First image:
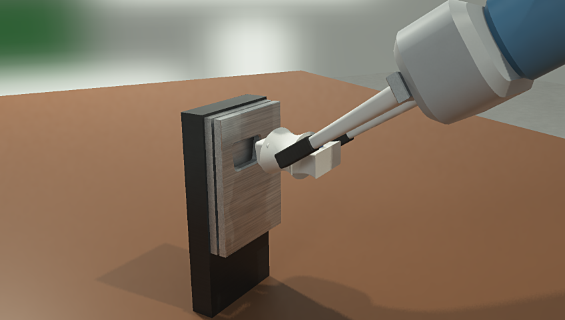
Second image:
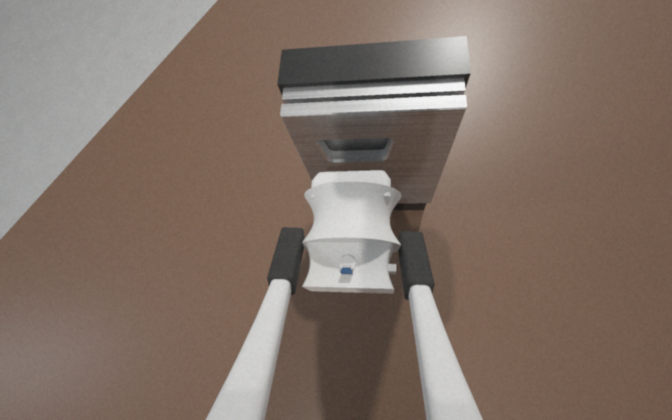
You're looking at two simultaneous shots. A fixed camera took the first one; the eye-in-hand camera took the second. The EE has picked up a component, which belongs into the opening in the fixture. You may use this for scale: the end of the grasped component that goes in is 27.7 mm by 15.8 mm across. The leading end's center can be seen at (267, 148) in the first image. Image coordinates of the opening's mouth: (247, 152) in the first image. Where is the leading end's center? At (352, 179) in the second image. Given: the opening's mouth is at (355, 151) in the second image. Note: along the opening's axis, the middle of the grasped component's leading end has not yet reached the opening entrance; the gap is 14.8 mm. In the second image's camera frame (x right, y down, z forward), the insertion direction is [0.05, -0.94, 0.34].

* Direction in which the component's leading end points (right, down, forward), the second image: [0.05, -0.94, 0.34]
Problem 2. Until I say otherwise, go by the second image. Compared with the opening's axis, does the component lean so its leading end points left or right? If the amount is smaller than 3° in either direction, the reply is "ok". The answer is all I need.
ok
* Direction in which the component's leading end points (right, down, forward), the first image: [-0.84, -0.15, 0.52]
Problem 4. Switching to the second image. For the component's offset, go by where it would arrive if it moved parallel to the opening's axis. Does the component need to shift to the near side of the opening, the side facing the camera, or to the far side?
far
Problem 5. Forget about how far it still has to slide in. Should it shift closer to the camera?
No
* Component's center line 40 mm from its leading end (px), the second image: (349, 289)
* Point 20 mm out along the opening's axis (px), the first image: (275, 157)
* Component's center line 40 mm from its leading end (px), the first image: (328, 159)
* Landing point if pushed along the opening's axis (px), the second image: (353, 144)
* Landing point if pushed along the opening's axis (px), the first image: (246, 145)
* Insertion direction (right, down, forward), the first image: [-0.84, -0.15, 0.52]
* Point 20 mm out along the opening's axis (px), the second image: (354, 197)
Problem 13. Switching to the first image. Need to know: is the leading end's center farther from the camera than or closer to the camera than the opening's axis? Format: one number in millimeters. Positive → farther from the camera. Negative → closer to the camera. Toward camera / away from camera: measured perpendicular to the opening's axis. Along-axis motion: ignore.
-1.9
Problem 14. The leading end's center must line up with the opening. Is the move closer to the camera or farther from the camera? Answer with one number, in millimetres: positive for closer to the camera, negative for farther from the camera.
-1.9
